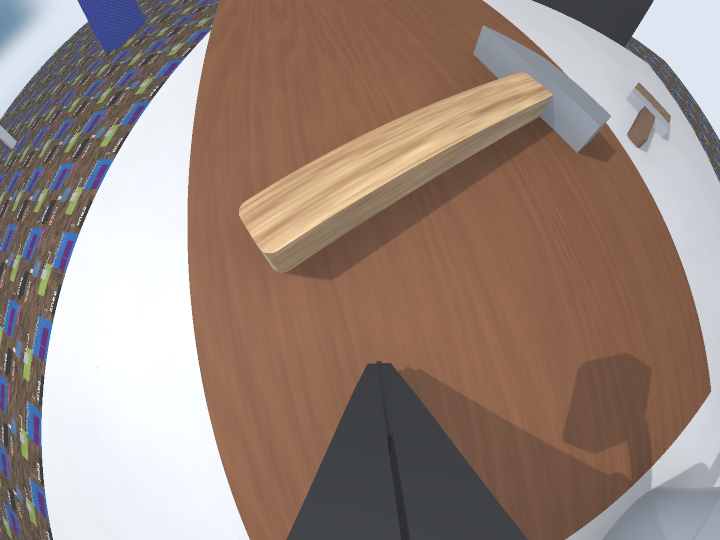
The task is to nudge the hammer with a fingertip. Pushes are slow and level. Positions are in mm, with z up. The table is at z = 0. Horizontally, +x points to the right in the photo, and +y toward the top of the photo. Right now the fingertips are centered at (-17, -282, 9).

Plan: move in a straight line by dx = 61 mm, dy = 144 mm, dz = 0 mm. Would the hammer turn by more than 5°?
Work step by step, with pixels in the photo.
The push goes from (377, 378) to (473, 110).
In the photo, it goes mostly up.
The center of mass is at (539, 93). Projected to the push's height, it's at (536, 98).
The push's line passes left of the center of mass.
Pushing up, left of the center of mass, turns it clockwise.
Answer: Yes.

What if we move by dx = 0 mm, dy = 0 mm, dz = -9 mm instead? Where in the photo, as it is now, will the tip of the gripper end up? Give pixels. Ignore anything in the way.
(375, 378)
